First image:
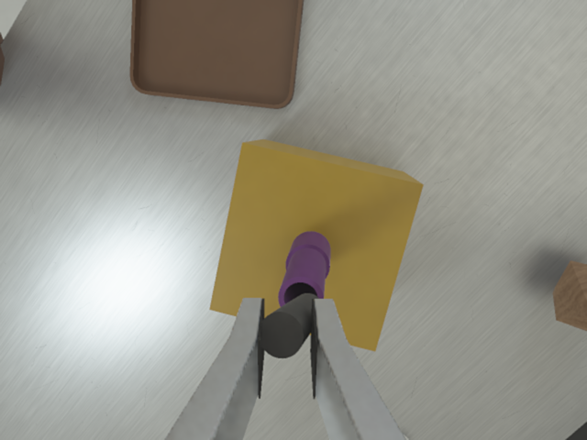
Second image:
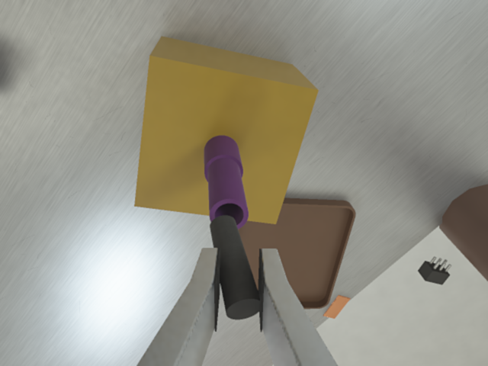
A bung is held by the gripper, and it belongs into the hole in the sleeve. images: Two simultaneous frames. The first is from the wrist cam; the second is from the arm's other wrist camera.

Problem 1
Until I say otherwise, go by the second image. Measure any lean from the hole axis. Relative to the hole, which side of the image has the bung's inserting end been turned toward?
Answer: Left
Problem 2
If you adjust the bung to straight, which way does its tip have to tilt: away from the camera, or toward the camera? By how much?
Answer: Away from the camera, 12 degrees
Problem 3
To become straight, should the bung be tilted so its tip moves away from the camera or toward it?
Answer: It should be tilted so its tip moves away from the camera.
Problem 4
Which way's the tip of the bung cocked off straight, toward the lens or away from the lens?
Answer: Toward
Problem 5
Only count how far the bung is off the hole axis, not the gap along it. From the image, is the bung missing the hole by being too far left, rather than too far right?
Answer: Yes
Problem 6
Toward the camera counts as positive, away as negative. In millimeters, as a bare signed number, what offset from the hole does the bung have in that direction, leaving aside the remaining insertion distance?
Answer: 1.1
